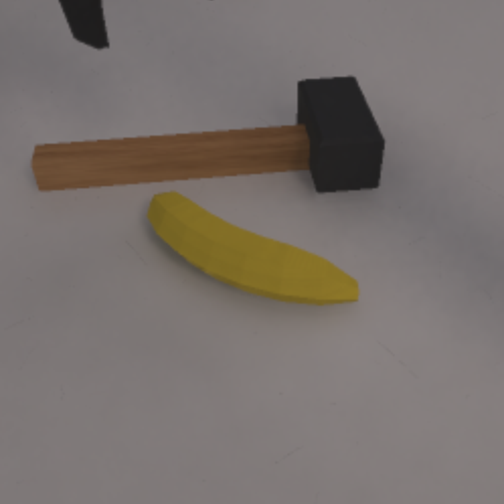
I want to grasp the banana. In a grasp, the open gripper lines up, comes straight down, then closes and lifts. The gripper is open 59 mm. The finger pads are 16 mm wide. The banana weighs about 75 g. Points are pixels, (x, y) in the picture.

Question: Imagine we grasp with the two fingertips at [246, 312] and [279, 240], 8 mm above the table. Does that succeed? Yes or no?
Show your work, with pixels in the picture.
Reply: Way in: clear.
The fingers overlap it by 20 mm from their tips.
Width at the pads: 33 mm
Once gripped, the pads press on it about 5° from head-on.
Weight: about 75 g
Center of mass: [231, 248], 22 mm horizontally from the middle of where it's gripped
The pads can hold that.
Answer: Yes
